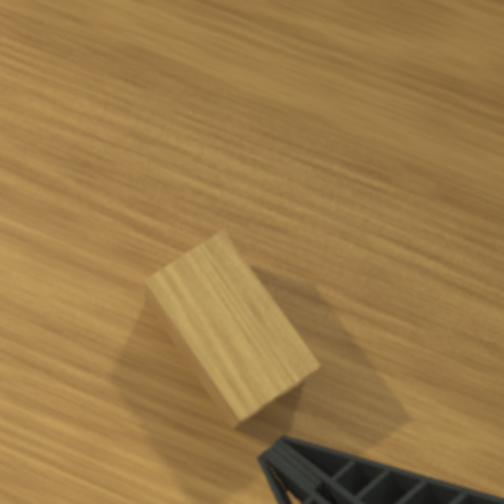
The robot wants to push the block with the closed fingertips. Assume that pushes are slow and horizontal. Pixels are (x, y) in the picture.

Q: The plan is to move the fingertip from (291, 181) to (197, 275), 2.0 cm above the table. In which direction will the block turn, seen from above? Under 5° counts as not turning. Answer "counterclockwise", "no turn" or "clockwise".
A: counterclockwise
